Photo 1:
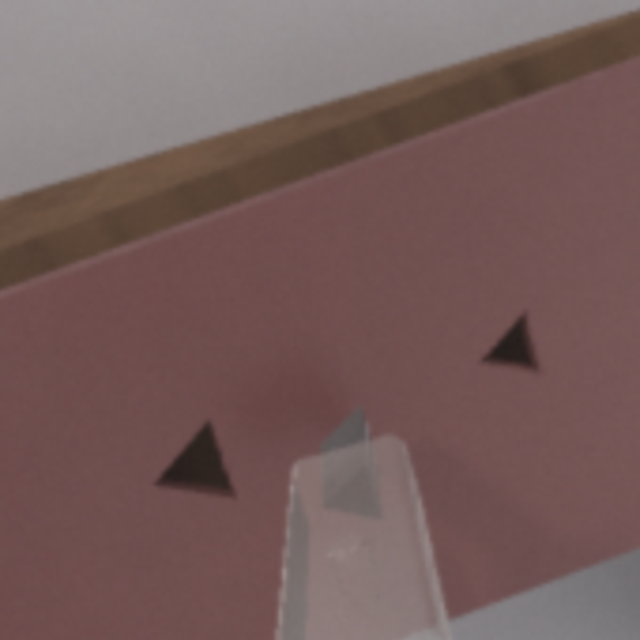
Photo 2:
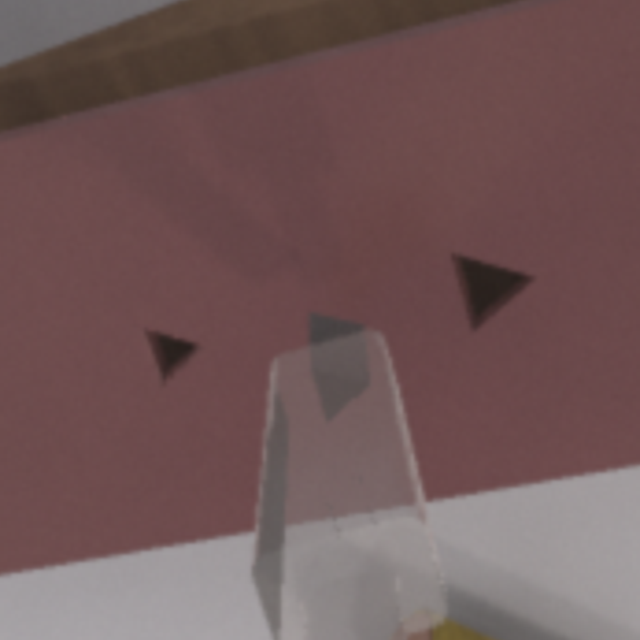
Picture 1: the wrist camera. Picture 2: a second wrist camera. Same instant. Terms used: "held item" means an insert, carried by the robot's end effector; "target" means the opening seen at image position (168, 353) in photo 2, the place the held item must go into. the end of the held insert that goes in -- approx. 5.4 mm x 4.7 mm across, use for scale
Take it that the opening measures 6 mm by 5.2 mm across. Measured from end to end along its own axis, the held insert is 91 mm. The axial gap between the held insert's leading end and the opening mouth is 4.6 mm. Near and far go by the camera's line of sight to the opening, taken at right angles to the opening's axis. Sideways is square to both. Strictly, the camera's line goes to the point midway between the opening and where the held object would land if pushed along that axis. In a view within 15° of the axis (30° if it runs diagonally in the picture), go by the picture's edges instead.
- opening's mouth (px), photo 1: (516, 349)
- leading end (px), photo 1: (352, 434)
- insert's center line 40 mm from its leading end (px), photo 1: (365, 625)
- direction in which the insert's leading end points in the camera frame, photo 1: [-0.01, -0.52, 0.85]
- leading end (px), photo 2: (331, 332)
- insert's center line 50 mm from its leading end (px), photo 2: (349, 572)
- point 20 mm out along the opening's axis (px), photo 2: (117, 454)
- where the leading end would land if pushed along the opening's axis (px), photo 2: (340, 310)
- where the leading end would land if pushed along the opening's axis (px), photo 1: (341, 422)
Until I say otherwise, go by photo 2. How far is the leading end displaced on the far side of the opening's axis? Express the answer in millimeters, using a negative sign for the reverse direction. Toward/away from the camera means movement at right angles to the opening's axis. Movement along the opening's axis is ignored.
-12.4
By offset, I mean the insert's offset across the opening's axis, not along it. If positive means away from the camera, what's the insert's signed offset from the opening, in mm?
-12.4 mm
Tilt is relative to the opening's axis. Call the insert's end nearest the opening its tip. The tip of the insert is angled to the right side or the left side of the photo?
It is angled to the left side.
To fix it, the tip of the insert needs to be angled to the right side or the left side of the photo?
It needs to be angled to the right side.
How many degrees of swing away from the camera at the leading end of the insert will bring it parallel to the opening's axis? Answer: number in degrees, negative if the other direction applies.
-10.8
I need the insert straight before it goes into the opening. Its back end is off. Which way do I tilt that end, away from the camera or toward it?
Away from the camera.
